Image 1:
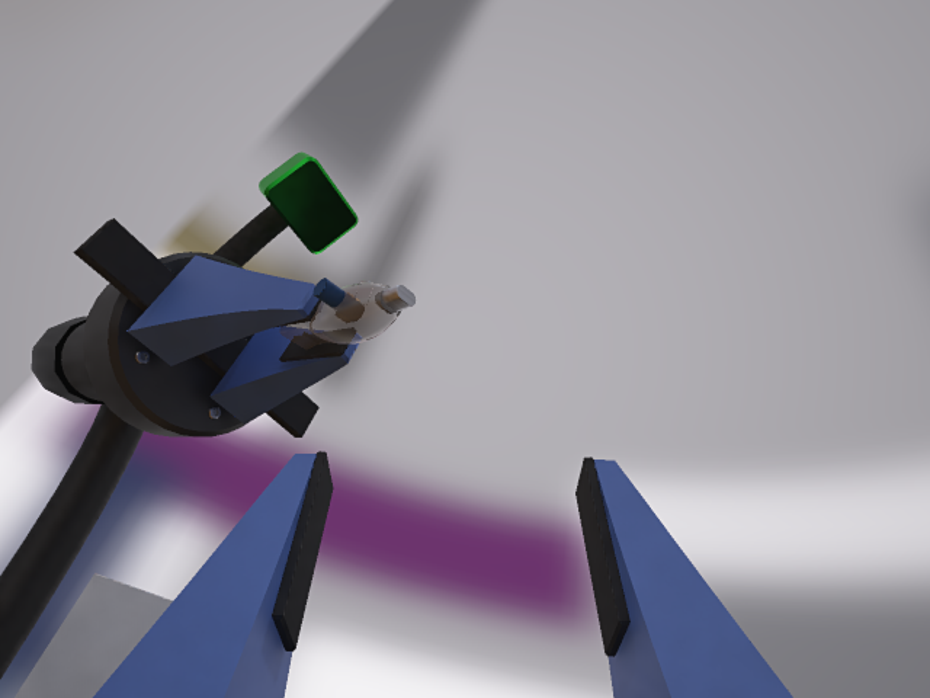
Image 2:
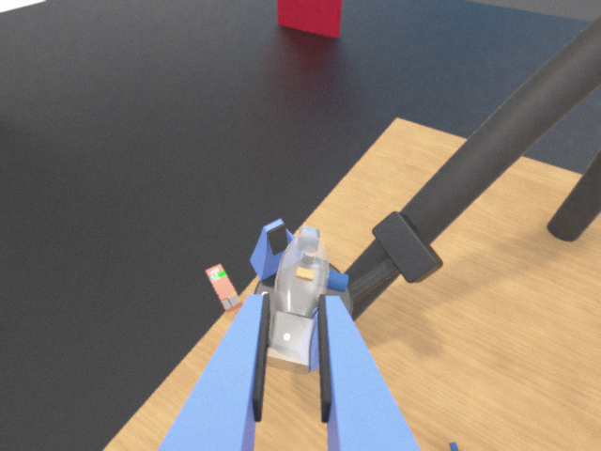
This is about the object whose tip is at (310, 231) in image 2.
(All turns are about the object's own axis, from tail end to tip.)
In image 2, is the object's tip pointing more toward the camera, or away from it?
away
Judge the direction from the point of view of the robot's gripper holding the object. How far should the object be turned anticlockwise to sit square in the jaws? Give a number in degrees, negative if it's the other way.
+11
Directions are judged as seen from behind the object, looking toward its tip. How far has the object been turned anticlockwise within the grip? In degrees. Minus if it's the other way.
-11
